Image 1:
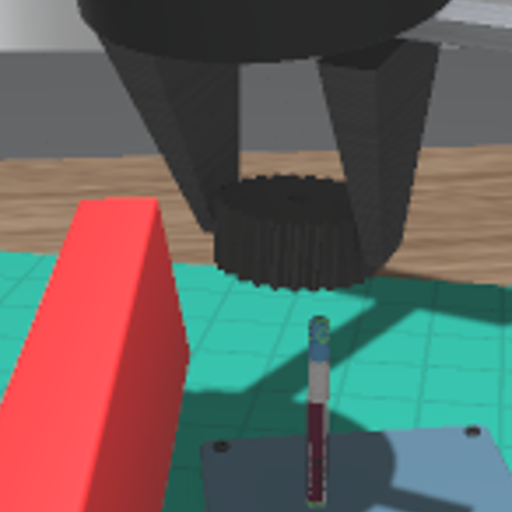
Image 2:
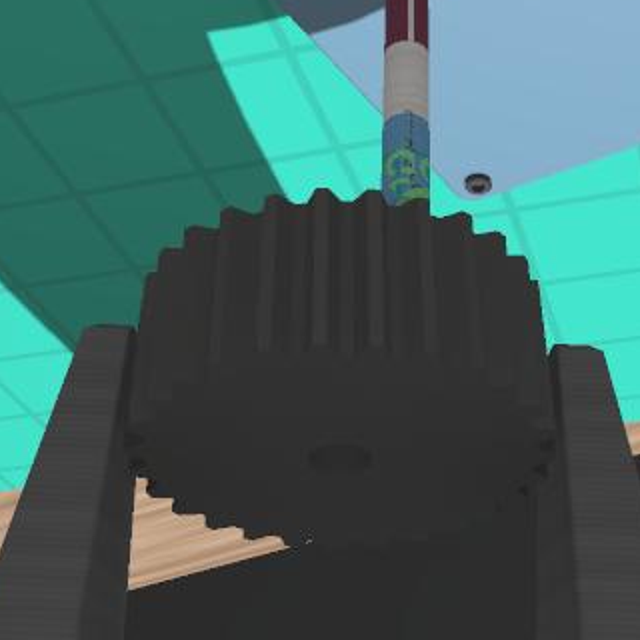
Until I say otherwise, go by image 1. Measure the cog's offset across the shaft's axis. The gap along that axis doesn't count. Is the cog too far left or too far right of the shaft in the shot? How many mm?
Left, 6 mm
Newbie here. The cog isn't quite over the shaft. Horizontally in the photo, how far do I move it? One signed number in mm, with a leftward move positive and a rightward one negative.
-6 mm
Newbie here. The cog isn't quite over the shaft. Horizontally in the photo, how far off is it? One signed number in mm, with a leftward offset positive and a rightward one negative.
+6 mm
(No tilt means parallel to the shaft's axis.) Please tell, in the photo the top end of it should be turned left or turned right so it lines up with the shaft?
left
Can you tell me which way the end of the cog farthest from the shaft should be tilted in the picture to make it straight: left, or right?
Left
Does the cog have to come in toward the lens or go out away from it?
in
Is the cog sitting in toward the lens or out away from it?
out
